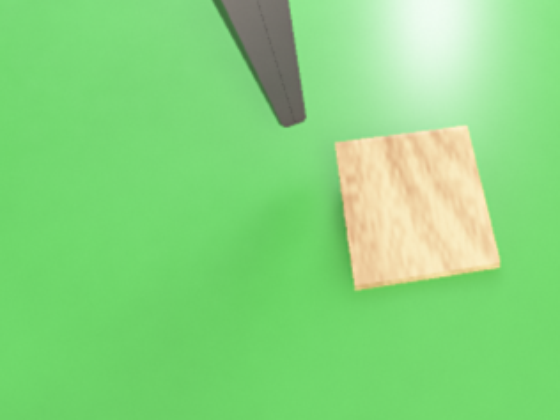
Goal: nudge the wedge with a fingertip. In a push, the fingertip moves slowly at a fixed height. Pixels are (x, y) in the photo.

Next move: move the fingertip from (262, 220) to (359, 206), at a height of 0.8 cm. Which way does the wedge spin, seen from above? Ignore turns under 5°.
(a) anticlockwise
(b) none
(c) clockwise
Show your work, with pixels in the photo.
In the photo, it goes mostly right.
The center of mass is at (411, 195).
The push's line passes through the center of mass.
Pushing right, through the center of mass, slides it with almost no turn.
Answer: b
